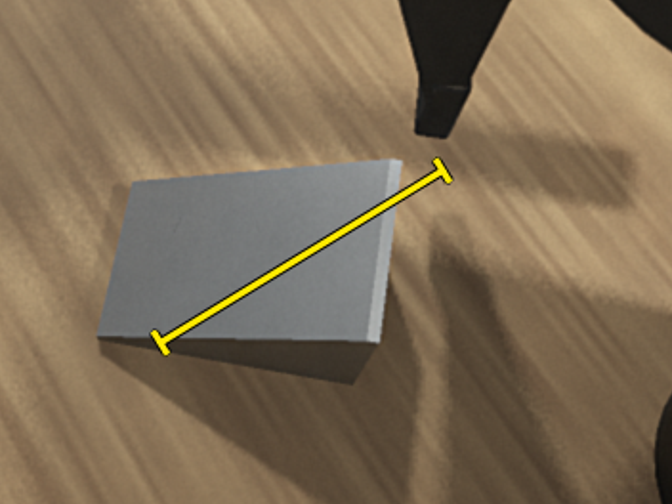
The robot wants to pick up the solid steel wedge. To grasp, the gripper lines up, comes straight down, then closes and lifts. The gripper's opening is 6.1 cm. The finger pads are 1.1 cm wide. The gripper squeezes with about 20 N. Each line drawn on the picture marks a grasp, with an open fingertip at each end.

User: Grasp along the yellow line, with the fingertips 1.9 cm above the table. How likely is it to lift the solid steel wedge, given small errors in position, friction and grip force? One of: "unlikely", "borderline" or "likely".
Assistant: unlikely
